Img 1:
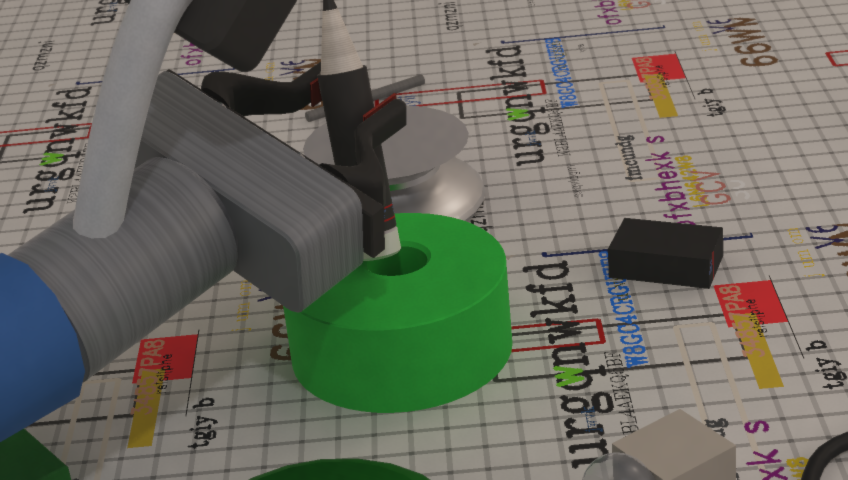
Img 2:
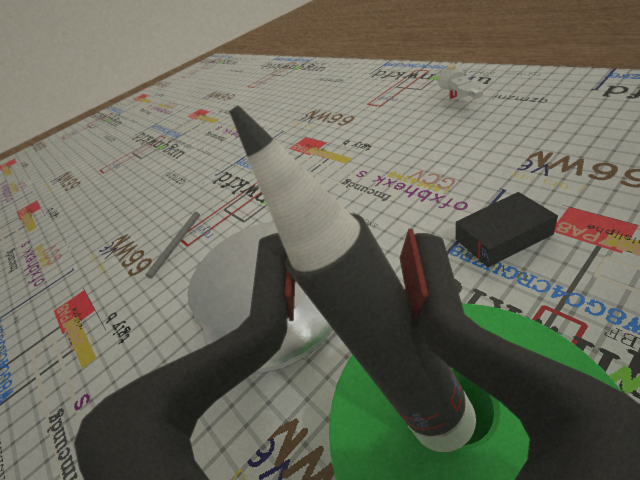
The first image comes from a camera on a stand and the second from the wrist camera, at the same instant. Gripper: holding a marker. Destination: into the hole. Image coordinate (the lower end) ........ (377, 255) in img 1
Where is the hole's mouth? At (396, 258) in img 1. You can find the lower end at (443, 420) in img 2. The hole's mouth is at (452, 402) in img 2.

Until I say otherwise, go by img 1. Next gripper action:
Tilt the marker's rear end 4° right and 18° towards the camera, pivoting on its lower end. Shift the marker 6.1 mm right. Then push it straight in.
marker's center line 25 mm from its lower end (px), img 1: (363, 180)
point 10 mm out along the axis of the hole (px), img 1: (393, 231)
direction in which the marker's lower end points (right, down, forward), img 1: [0.18, 0.96, 0.20]
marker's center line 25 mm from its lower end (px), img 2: (405, 363)
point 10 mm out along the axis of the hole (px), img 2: (452, 385)
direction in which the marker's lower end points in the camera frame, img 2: [0.50, 0.74, 0.45]
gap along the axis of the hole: 2.5 mm
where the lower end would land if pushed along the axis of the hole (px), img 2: (443, 423)
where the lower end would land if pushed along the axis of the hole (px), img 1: (378, 261)
